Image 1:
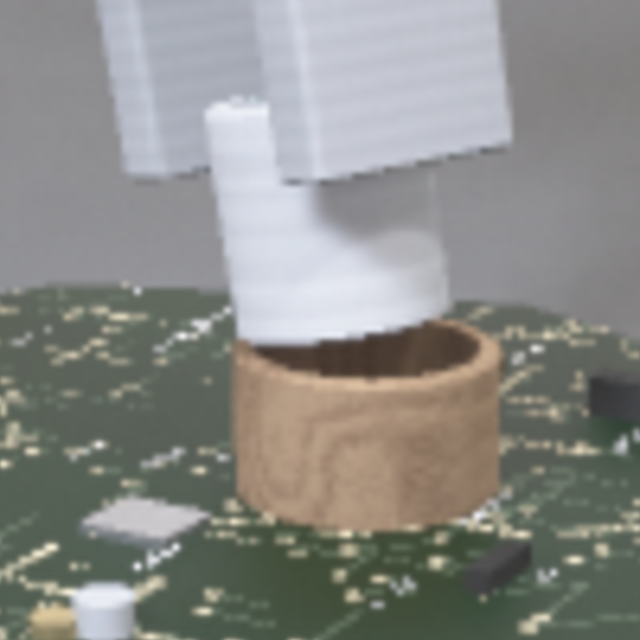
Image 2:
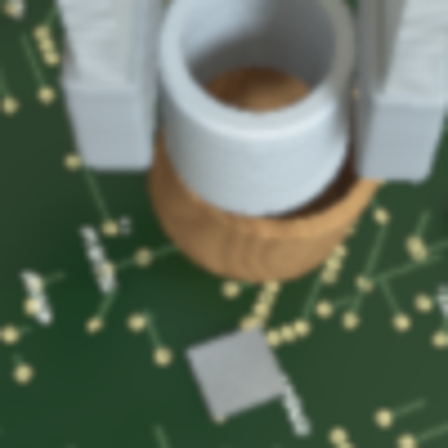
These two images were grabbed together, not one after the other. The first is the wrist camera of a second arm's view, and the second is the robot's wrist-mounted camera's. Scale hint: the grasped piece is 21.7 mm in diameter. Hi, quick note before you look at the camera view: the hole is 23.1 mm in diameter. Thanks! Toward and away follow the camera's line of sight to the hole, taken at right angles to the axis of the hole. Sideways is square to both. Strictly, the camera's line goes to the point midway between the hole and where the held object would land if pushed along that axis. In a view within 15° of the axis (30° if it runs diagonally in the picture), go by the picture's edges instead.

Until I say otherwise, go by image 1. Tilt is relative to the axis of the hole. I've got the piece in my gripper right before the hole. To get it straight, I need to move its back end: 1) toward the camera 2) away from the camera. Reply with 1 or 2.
1
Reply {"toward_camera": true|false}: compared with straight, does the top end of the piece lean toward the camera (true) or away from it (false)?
{"toward_camera": false}
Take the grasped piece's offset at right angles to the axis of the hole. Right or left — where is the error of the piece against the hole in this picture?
Left
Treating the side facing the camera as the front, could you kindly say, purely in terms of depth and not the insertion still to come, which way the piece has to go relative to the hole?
Toward the front
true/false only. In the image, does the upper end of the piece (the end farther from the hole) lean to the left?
true
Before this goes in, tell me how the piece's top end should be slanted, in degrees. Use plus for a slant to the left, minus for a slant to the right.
-8°
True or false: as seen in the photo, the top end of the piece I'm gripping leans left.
True
